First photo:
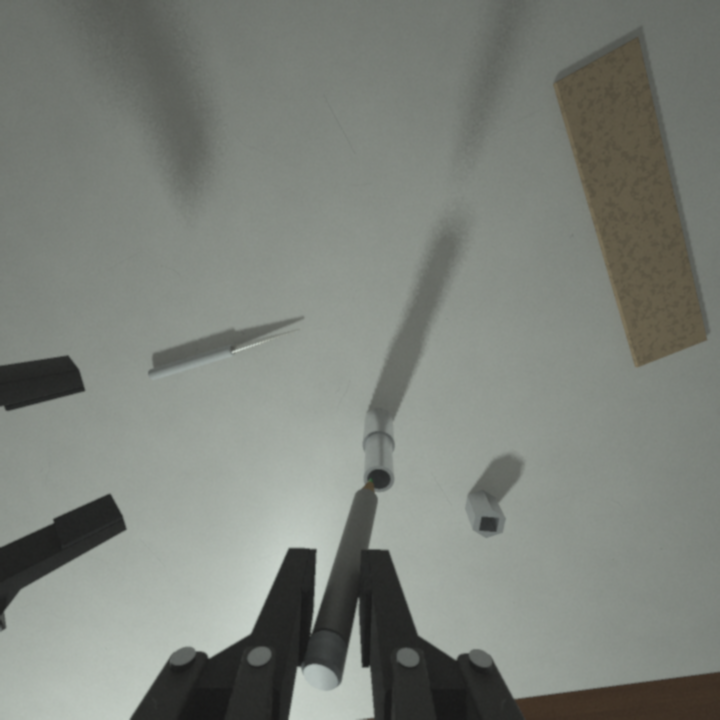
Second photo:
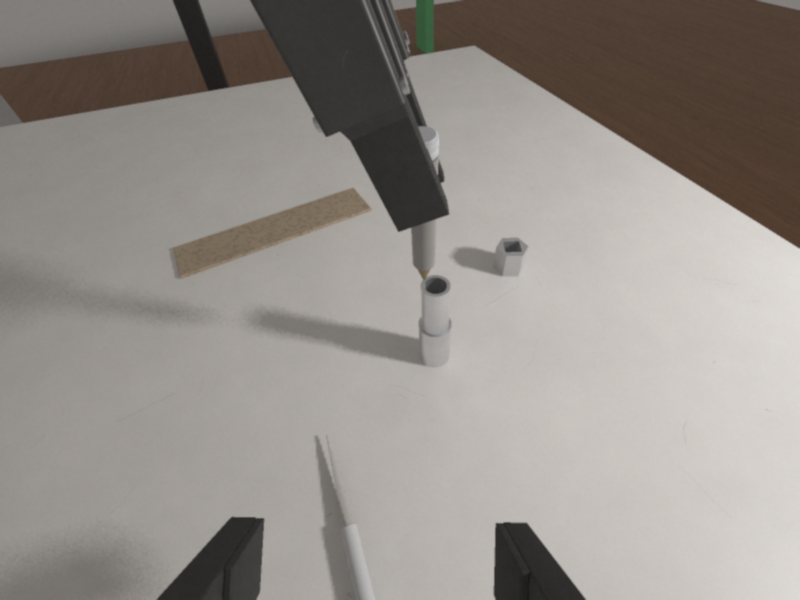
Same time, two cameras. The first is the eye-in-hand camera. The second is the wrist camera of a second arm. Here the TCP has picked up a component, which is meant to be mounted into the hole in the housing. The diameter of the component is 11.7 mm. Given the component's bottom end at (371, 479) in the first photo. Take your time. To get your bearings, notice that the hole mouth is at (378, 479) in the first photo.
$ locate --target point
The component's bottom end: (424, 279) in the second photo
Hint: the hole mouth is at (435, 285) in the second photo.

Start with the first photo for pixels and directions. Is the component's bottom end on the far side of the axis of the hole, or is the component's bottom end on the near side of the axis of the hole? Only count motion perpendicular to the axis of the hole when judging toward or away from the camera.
near side
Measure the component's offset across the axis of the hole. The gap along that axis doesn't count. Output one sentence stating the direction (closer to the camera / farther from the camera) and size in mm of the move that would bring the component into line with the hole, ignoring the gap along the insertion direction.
Move it 6.7 mm farther from the camera.
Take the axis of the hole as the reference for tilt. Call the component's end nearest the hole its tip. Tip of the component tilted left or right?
Right
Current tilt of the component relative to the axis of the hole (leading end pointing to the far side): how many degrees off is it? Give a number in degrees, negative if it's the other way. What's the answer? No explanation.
0.3
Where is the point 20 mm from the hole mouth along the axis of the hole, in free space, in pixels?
(378, 504)
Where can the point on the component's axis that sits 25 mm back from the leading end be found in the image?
(362, 513)
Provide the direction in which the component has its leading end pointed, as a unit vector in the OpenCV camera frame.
[0.19, -0.27, 0.94]
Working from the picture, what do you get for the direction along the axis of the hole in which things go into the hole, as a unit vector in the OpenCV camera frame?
[0.05, -0.28, 0.96]
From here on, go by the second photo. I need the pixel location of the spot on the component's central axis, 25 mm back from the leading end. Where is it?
(423, 249)
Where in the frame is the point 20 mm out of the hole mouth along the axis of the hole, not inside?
(435, 259)
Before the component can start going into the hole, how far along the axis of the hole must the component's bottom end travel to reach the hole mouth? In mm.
9.8 mm
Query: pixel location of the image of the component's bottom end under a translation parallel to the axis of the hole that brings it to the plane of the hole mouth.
(424, 291)
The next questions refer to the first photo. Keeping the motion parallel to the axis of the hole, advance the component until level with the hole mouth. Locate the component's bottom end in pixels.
(371, 468)
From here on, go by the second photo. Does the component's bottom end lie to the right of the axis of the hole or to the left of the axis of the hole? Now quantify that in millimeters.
left, 6.3 mm
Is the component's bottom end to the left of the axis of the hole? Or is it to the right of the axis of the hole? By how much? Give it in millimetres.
left, 6.3 mm
